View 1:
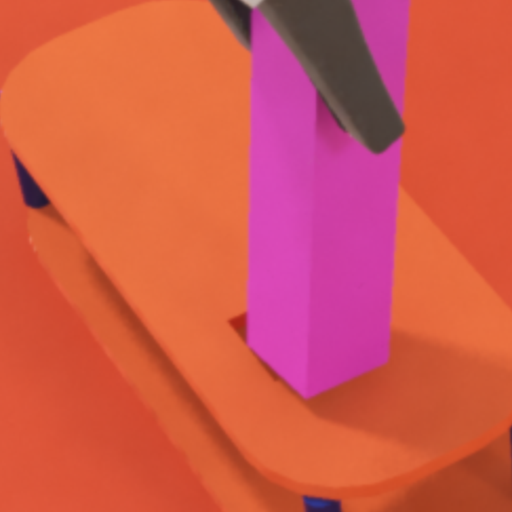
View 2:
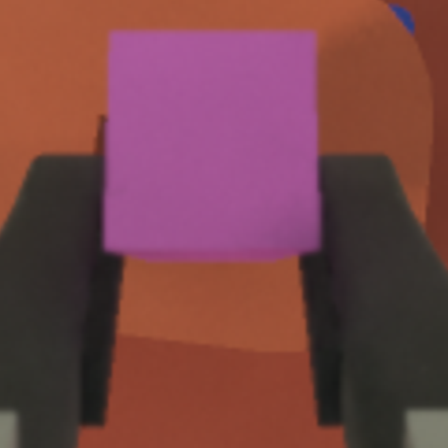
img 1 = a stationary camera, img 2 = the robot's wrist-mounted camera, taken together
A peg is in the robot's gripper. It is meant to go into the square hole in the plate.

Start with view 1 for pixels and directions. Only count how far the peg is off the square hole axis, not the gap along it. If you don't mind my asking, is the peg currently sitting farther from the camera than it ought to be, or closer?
closer
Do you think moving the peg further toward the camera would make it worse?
Yes
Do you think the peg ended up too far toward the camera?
Yes
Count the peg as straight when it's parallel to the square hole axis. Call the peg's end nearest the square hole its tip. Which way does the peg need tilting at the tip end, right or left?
Right
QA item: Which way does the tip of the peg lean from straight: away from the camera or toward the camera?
The tip leans 6° toward the camera.
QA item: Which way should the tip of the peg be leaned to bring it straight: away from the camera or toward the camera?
The tip should be leaned 6° away from the camera.
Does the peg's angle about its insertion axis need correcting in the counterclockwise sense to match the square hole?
No.
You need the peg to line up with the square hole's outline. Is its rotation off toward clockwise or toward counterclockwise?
It's off toward counterclockwise.
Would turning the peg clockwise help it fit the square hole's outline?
Yes.
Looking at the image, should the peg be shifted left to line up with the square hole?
Yes
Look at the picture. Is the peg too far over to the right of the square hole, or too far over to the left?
right
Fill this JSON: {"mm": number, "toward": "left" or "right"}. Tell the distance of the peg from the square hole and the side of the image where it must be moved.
{"mm": 2.5, "toward": "left"}
